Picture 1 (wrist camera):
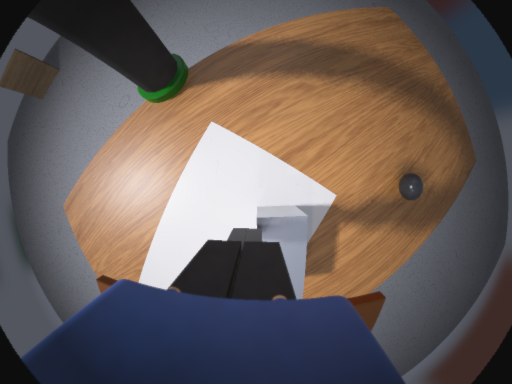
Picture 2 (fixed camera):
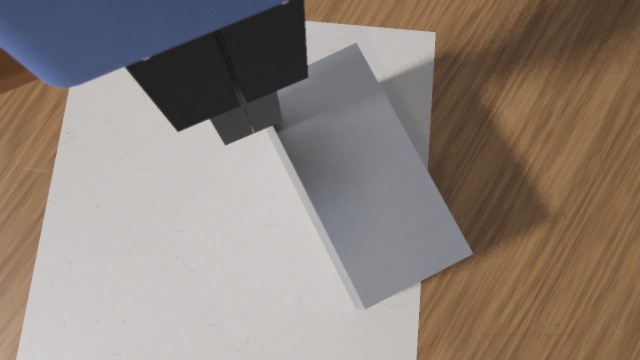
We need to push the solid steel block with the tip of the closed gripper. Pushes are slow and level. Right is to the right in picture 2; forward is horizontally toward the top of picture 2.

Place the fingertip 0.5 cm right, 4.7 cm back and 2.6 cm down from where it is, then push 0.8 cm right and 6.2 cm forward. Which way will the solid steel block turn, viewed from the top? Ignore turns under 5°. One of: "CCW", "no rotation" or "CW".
CW
